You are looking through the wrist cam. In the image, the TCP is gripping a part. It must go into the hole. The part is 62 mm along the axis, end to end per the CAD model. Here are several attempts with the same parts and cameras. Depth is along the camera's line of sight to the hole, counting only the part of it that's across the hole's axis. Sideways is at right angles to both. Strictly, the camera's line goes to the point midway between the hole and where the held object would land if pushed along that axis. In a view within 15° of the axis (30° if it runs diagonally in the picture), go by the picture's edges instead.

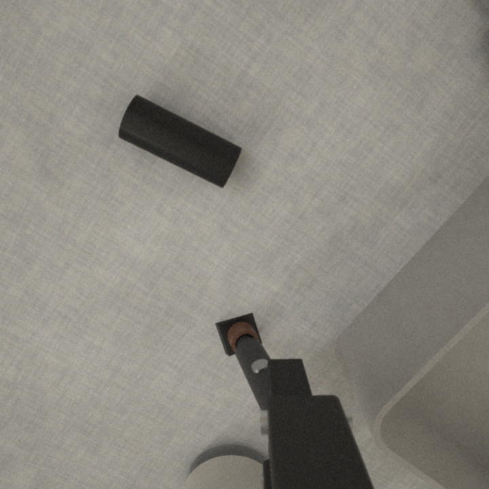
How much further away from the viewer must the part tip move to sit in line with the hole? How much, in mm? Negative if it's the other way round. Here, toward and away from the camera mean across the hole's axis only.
0.1
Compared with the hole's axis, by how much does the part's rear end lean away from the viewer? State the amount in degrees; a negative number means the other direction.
0.1
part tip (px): (245, 343)
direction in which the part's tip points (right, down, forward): [-0.24, -0.21, 0.95]

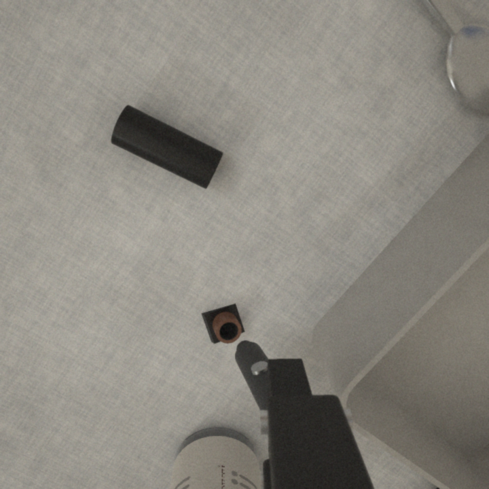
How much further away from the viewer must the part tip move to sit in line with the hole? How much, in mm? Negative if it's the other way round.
-1.5
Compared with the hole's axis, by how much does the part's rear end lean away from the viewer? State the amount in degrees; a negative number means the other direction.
-1.6
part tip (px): (244, 348)
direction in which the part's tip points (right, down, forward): [-0.24, -0.18, 0.95]

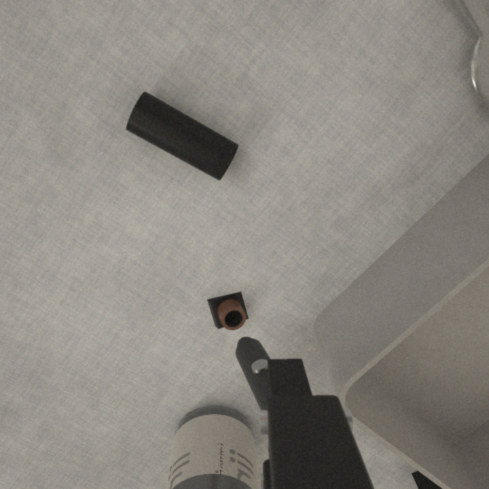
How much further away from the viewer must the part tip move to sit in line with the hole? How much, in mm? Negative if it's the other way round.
0.0
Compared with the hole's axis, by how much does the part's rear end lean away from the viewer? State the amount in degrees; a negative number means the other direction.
-5.0
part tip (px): (245, 344)
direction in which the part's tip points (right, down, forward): [-0.23, -0.21, 0.95]

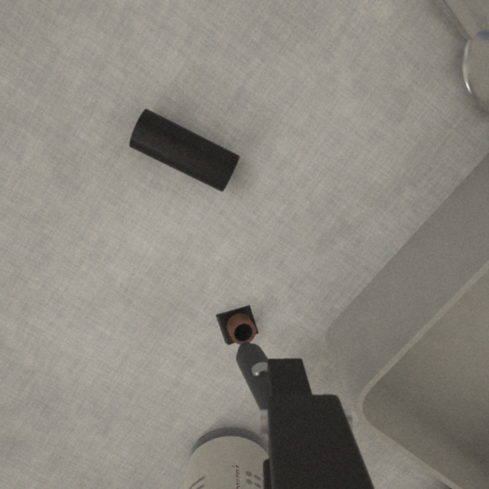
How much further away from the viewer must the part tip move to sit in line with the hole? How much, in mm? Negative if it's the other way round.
1.6
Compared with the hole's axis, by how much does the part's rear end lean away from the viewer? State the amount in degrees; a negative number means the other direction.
-2.7
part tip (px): (245, 349)
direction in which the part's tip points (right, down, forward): [-0.23, -0.16, 0.96]

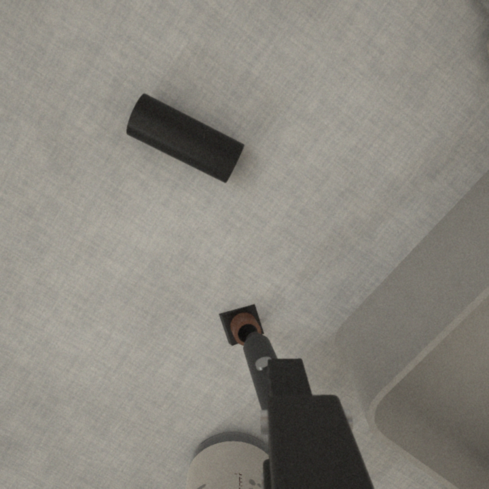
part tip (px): (254, 339)
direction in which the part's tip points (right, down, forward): [-0.15, -0.25, 0.96]

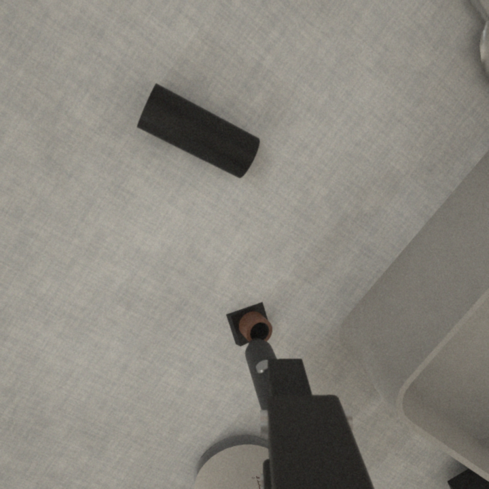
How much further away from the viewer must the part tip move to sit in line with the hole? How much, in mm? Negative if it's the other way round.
-2.4
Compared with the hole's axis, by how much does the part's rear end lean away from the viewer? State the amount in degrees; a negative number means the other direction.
-10.4
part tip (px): (256, 345)
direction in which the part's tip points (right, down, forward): [-0.13, -0.19, 0.97]

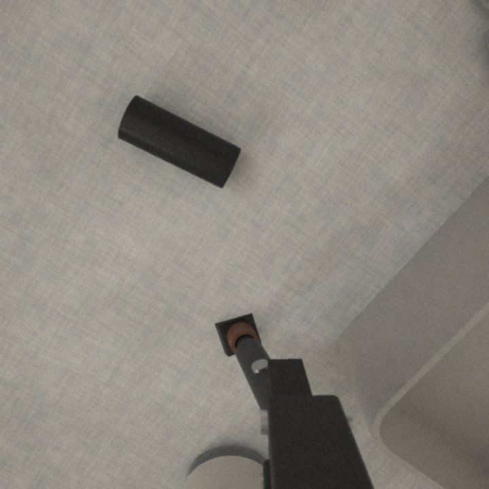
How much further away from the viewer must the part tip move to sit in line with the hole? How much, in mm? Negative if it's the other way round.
0.0
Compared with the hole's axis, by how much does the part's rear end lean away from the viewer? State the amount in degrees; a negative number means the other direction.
0.0
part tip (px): (245, 344)
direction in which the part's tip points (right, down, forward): [-0.23, -0.21, 0.95]

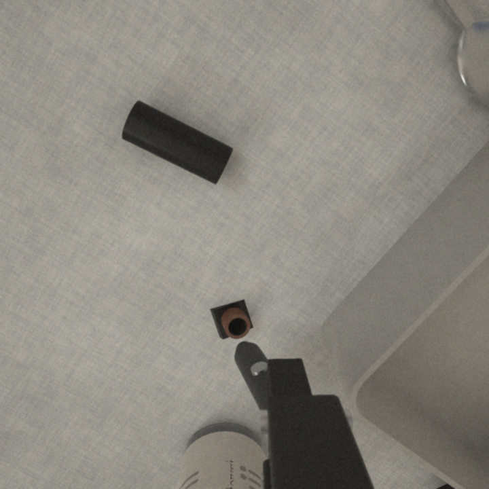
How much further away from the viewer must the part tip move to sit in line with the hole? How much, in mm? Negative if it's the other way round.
-1.5
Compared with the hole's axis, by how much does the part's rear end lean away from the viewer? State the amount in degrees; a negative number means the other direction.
-1.7
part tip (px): (243, 348)
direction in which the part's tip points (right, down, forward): [-0.25, -0.17, 0.95]
